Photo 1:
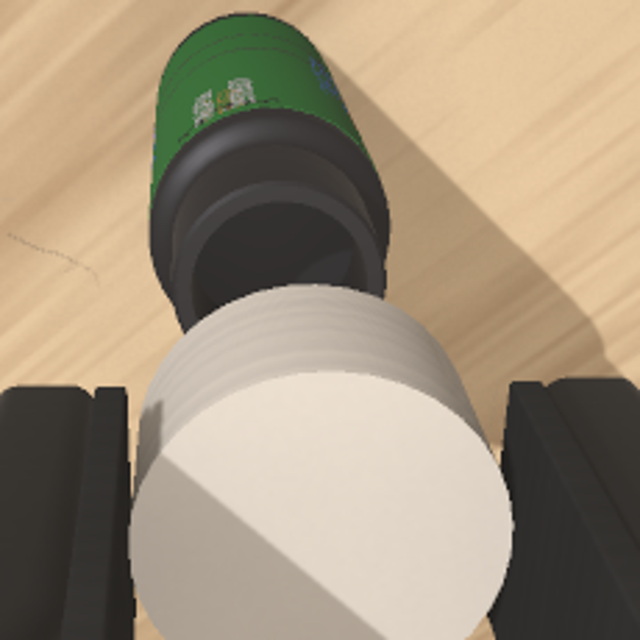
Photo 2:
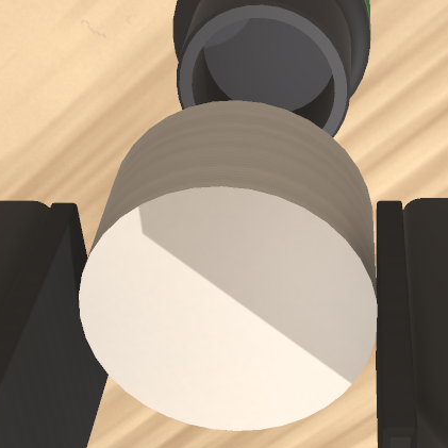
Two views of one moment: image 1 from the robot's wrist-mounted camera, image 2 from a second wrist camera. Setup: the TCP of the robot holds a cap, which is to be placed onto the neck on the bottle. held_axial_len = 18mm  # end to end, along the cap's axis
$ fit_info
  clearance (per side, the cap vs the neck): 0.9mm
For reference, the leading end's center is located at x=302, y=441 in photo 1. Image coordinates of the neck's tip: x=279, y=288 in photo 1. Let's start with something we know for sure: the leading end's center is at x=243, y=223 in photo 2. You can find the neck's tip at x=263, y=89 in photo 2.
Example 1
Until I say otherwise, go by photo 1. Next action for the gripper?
It's lined up and straight, so slide it straight on.
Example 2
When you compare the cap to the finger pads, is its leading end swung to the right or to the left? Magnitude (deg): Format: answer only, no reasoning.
Right, 1°
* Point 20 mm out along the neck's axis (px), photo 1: x=293, y=363
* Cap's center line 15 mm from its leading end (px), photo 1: x=317, y=531
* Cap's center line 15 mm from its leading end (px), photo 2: x=231, y=304
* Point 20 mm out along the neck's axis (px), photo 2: x=251, y=158
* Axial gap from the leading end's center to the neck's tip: 3.57 cm
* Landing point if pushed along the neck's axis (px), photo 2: x=266, y=87
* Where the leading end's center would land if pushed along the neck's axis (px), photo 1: x=275, y=291
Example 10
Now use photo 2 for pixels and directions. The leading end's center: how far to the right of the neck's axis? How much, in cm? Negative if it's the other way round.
+0.03
